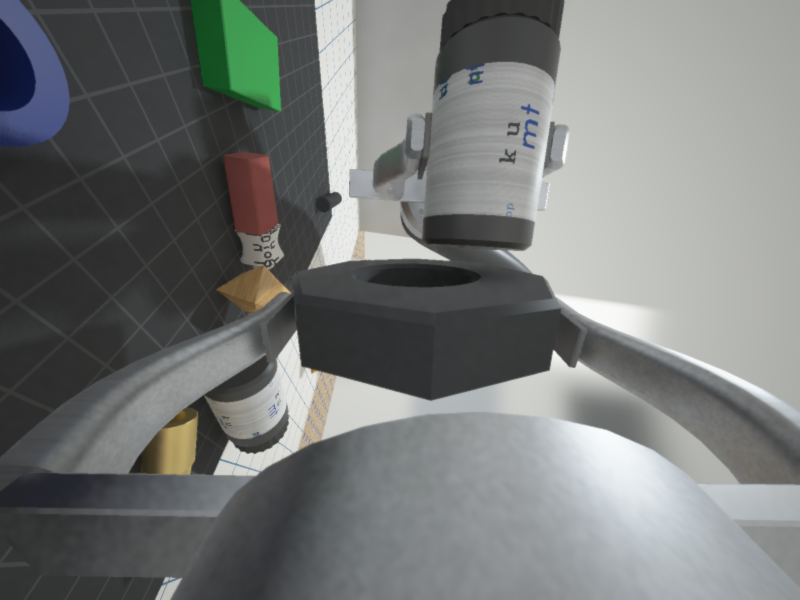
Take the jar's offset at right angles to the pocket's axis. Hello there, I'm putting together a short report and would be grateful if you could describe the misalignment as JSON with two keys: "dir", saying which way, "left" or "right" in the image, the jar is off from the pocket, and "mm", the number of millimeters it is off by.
{"dir": "right", "mm": 23.5}
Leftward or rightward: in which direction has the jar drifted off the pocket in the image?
Rightward
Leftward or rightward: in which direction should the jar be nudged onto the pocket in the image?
Leftward
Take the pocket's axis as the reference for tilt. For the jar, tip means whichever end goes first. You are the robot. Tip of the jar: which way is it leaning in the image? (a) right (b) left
b
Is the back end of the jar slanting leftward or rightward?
It slants rightward.
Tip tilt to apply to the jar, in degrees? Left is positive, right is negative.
-2°
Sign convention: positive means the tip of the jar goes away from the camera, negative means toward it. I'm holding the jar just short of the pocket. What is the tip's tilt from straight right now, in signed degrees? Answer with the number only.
-6
